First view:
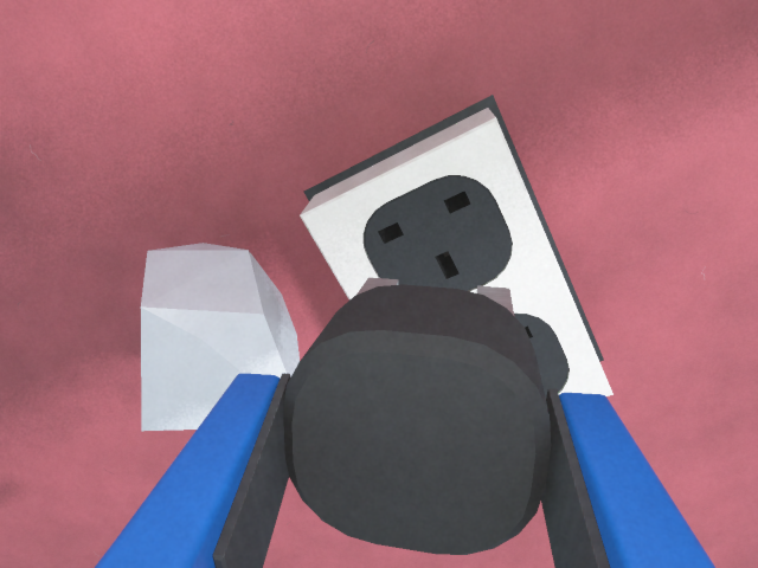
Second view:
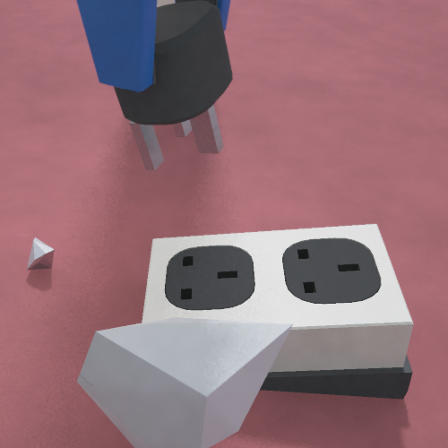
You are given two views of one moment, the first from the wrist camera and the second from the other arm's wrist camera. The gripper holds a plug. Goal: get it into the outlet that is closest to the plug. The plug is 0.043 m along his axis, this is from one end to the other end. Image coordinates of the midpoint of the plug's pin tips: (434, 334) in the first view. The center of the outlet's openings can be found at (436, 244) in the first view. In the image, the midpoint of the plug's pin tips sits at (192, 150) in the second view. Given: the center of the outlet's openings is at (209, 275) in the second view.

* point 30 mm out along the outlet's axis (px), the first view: (438, 286)
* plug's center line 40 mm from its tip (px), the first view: (410, 445)
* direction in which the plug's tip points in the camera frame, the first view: [0.19, -0.28, 0.94]
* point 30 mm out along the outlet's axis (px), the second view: (204, 215)
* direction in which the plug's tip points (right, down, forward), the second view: [0.27, 0.69, 0.67]
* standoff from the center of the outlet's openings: 57.3 mm
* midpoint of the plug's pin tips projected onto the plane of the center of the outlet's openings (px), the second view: (205, 276)
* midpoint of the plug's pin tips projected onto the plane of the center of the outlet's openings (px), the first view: (433, 240)
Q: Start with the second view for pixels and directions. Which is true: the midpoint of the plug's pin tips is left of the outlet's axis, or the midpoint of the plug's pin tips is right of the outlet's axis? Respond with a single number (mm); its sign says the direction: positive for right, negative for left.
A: -1.8
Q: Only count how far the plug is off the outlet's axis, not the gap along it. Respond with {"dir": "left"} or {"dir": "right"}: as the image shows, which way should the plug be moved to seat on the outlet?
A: {"dir": "right"}
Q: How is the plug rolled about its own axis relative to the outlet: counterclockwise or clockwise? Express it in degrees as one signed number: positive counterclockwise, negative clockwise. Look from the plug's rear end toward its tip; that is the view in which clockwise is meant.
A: -28
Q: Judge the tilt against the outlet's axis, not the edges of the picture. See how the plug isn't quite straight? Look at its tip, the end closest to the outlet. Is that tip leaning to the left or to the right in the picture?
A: Right
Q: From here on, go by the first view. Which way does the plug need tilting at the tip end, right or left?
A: Left
